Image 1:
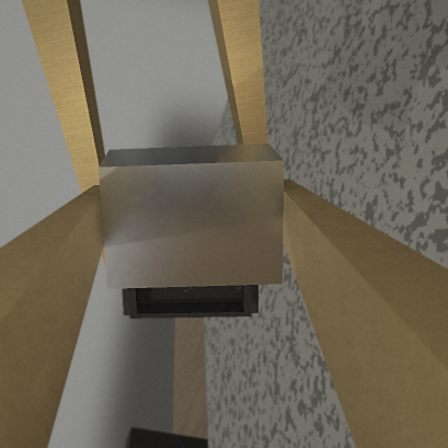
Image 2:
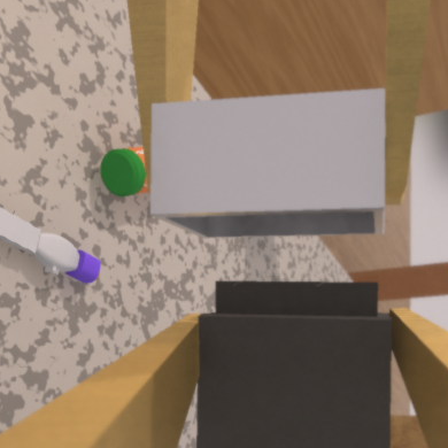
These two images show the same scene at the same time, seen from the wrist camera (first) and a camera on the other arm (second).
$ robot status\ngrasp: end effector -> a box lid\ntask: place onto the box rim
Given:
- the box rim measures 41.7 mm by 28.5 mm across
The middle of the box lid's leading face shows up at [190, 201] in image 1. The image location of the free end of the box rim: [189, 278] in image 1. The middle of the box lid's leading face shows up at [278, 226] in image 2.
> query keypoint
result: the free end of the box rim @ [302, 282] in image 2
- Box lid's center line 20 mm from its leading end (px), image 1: [192, 223]
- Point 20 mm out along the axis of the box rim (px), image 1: [189, 305]
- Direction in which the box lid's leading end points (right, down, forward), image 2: [0.00, 1.00, -0.03]
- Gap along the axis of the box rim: 12.1 mm
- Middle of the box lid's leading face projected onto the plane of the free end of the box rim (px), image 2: [278, 279]
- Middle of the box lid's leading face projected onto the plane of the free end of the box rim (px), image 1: [190, 191]
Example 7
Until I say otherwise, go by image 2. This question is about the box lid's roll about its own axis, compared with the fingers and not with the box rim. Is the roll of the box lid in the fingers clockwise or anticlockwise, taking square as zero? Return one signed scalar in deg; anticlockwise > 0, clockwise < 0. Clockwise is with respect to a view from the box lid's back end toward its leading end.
0
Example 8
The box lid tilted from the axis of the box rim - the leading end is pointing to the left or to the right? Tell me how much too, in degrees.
Right, 1°
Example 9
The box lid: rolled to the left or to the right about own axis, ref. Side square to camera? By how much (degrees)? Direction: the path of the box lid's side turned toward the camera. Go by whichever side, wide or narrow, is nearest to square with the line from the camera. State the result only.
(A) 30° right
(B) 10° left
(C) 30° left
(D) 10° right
B
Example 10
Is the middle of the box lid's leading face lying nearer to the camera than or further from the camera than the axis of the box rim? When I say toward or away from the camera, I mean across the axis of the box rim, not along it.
Nearer
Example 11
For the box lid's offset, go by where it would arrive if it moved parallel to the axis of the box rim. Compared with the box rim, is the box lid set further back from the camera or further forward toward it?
Further forward
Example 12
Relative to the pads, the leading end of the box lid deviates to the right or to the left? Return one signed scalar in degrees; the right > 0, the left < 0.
1
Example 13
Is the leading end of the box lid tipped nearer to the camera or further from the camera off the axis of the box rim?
Nearer
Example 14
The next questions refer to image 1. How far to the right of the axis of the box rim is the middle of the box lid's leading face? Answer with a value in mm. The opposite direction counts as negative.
0.9
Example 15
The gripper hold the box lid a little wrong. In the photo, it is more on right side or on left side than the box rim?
Right side
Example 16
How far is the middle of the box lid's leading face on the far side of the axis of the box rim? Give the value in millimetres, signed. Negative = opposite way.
-30.2
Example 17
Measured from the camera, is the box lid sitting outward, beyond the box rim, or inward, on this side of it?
Inward
